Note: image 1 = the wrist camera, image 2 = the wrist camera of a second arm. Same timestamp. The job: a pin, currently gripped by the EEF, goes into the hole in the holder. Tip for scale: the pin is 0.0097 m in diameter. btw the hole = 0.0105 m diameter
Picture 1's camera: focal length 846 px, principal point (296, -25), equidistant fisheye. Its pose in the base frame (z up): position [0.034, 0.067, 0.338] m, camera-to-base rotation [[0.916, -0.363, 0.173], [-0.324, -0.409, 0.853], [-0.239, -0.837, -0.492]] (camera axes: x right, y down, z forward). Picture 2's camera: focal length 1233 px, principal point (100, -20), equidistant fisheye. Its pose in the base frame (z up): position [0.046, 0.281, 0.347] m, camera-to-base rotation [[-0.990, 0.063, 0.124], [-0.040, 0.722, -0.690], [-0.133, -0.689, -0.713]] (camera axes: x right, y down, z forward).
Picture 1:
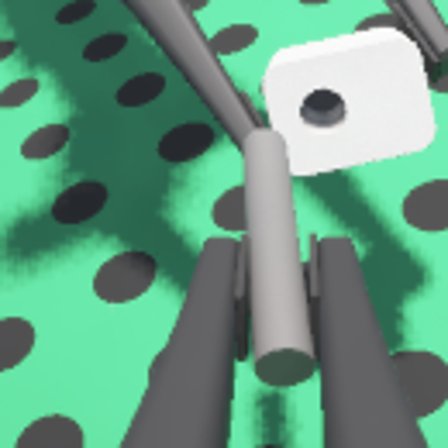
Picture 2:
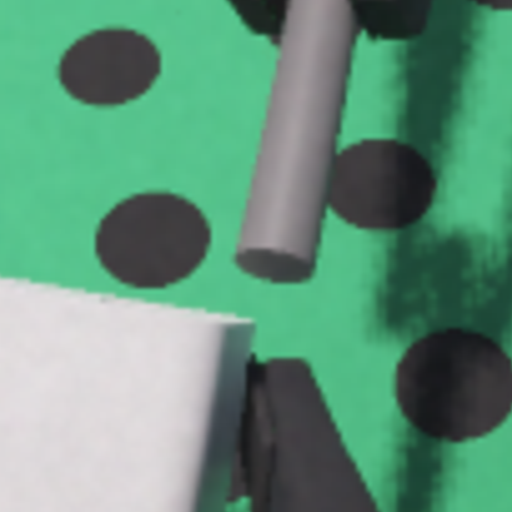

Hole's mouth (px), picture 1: (323, 111)
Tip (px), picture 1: (264, 147)
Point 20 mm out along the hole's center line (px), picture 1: (325, 129)
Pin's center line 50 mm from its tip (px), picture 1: (279, 313)
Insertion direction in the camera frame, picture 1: [0.02, -0.01, 1.00]
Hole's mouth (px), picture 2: (143, 306)
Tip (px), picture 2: (274, 266)
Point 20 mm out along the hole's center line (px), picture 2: (170, 140)
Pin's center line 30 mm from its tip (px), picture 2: (315, 59)
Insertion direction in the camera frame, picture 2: [-0.16, 0.96, -0.22]
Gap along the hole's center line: 7 mm
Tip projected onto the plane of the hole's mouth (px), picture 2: (265, 323)
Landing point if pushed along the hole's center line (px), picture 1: (266, 140)
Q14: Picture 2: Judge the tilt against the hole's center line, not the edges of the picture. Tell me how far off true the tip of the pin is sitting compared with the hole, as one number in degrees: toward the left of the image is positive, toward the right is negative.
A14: 4°
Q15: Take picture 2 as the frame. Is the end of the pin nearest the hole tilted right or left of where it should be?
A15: left
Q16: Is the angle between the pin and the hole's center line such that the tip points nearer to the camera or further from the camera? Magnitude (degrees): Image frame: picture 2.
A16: Nearer, 23°
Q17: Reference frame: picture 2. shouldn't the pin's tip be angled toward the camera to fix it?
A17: no
